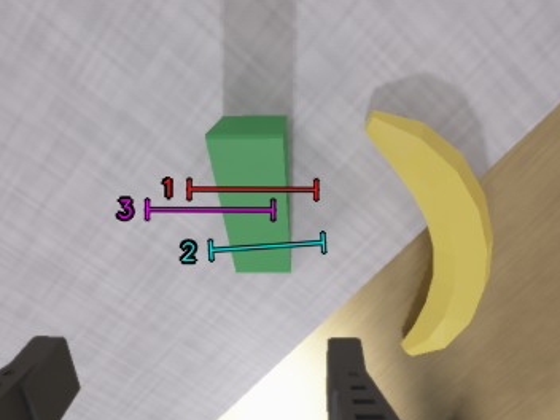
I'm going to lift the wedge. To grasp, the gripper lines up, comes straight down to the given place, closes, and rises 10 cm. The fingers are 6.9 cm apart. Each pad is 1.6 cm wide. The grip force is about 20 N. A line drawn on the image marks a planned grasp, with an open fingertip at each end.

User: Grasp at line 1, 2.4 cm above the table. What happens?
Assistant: It's held firmly, and lifts cleanly.
